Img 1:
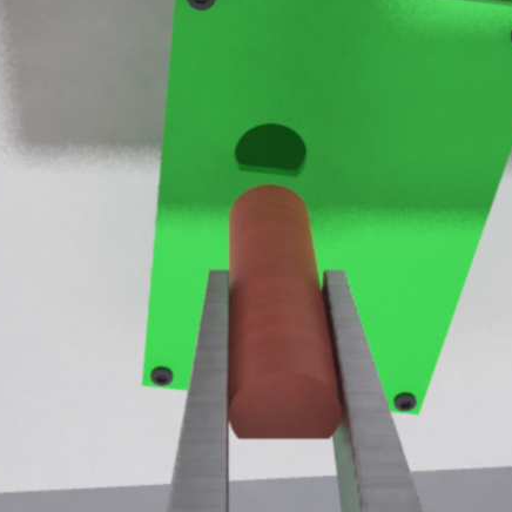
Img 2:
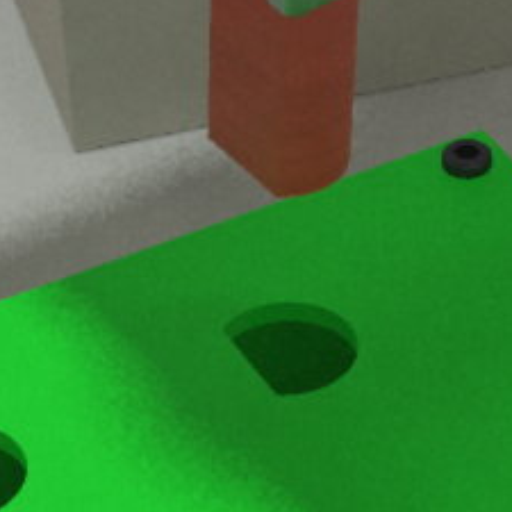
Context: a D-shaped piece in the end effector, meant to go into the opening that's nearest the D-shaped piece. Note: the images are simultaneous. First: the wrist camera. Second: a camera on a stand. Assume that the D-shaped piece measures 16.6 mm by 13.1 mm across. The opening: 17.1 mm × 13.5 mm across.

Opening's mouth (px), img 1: (270, 155)
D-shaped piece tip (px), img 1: (268, 219)
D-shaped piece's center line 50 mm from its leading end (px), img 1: (282, 381)
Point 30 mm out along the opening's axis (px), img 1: (272, 228)
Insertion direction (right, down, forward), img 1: [0.03, -0.55, 0.83]
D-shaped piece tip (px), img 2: (276, 153)
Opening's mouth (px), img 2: (286, 347)
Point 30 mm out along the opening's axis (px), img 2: (276, 142)
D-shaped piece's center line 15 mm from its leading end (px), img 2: (280, 42)
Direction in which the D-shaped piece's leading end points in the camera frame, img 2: [-0.03, 0.78, 0.63]
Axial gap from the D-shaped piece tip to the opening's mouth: 27.7 mm
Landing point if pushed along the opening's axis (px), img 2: (285, 342)
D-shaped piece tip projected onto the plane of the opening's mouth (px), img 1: (267, 153)
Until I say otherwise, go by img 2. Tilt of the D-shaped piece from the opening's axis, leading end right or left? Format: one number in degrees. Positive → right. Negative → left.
-4
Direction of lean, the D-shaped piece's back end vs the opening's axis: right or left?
Right
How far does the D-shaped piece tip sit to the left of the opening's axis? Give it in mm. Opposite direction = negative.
0.0
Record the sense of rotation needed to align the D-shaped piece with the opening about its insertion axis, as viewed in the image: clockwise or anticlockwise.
clockwise
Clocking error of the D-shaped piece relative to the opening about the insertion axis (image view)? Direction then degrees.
CCW 7 deg
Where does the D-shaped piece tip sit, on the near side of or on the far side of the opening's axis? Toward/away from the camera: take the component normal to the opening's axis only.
Far side
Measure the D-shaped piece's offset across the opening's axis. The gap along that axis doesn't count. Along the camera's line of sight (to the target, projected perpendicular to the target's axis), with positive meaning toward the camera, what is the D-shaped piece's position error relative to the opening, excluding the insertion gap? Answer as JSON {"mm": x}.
{"mm": -0.9}
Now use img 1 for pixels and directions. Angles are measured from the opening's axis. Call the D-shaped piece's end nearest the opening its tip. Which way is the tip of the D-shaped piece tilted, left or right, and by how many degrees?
Left, 2 degrees
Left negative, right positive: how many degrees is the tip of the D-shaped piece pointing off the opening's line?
-2°
